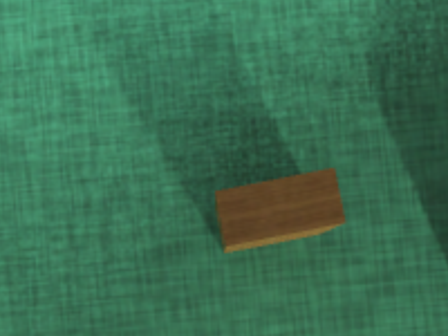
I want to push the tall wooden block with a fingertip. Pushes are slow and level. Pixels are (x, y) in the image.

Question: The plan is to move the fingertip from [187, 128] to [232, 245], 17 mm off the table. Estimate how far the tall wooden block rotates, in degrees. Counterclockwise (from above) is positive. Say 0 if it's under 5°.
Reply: 40
